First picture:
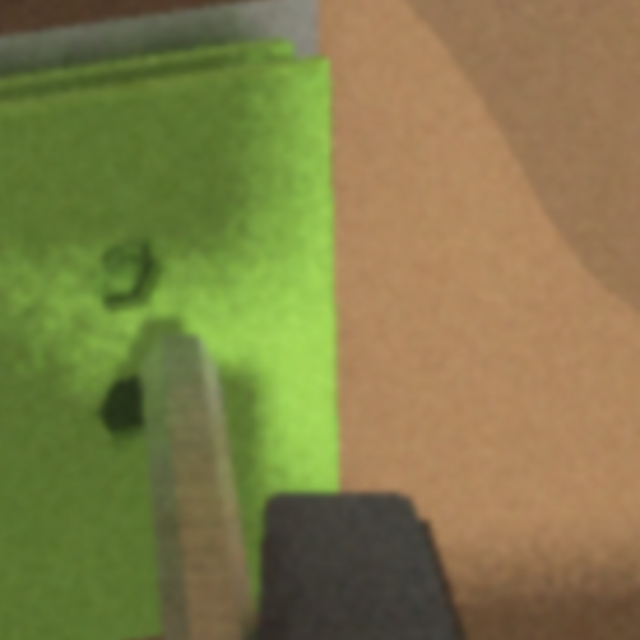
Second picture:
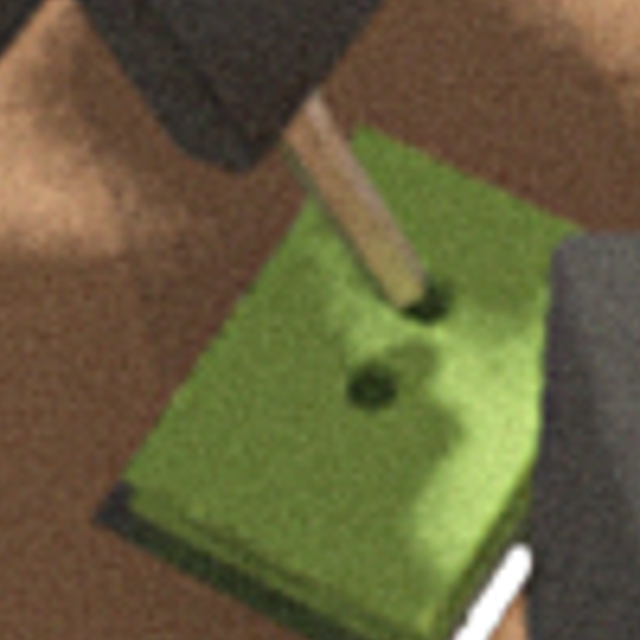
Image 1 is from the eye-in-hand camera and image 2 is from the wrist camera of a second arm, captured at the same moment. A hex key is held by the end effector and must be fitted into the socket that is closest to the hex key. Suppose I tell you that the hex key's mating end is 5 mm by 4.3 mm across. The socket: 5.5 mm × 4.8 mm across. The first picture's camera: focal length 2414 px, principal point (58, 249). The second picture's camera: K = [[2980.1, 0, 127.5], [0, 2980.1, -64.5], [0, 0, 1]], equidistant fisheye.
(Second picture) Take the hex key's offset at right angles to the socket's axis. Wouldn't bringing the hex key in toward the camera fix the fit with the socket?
No

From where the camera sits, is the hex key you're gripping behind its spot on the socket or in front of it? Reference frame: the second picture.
In front

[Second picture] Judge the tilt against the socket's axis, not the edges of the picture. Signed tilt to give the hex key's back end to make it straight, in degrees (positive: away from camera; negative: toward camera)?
-11°

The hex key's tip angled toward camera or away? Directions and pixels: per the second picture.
toward

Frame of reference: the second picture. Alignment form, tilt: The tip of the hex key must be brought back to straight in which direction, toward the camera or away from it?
The tip must be brought back 11° away from the camera.

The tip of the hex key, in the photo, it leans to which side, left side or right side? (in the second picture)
right

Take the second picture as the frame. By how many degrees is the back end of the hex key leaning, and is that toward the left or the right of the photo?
17°, toward the left.

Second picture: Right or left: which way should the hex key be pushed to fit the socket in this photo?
It should be pushed to the right.

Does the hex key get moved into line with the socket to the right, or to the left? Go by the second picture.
right

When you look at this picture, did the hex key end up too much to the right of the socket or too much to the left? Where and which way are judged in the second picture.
left
